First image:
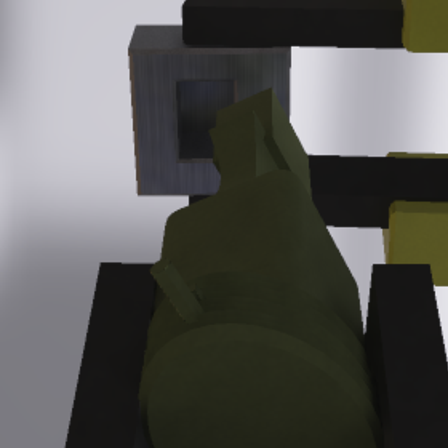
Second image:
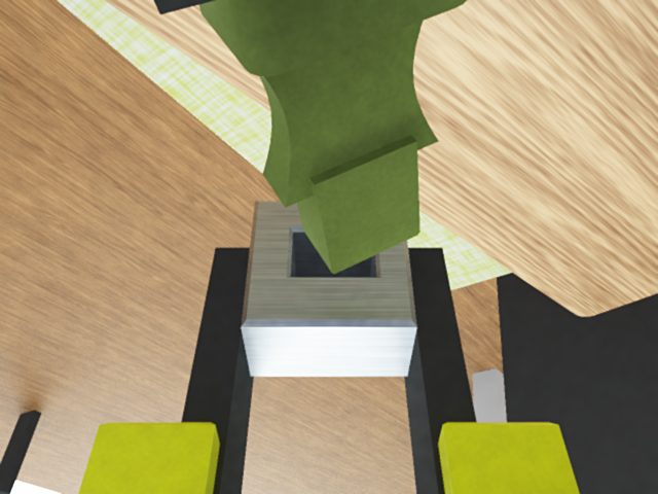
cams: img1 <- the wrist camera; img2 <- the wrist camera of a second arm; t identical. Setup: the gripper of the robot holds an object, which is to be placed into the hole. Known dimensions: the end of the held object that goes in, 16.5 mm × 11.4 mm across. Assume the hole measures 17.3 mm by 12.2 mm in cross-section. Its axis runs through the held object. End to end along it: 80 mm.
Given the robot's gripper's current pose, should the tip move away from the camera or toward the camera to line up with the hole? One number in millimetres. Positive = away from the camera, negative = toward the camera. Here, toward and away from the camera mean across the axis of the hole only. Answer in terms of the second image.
11.3
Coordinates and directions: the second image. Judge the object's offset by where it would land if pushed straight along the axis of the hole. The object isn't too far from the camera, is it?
No, it isn't.
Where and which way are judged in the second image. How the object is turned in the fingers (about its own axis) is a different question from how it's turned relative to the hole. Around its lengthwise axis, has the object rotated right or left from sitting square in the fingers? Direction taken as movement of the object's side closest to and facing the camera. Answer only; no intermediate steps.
right
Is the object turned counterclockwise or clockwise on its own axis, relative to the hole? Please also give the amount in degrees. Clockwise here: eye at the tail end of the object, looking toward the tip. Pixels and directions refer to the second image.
26° counterclockwise
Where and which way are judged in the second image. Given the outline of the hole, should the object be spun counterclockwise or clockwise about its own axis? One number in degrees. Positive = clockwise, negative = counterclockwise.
26
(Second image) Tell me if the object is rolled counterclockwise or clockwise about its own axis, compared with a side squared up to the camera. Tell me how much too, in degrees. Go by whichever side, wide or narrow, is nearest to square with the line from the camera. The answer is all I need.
22° counterclockwise
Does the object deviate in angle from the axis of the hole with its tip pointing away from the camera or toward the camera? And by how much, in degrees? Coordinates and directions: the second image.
1° toward
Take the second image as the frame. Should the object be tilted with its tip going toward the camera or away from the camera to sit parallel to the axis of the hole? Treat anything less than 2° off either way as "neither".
neither
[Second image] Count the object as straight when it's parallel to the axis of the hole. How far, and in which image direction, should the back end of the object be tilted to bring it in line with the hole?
8° to the right
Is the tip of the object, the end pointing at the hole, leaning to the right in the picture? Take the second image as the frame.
Yes
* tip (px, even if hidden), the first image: [263, 132]
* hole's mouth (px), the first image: [205, 122]
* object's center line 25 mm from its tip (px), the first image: [263, 202]
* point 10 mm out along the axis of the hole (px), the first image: [204, 139]
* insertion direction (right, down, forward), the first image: [-0.03, -0.46, 0.89]
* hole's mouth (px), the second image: [333, 251]
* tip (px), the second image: [361, 234]
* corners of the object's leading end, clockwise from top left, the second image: [306, 233], [385, 198], [417, 235], [334, 274]
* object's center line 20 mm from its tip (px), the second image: [348, 141]
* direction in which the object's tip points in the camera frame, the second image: [0.13, 0.67, 0.73]
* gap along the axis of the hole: 18.1 mm
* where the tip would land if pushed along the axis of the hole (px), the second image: [357, 296]
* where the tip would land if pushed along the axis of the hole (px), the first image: [260, 100]
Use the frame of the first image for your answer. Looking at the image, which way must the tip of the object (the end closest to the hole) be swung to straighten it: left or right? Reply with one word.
left
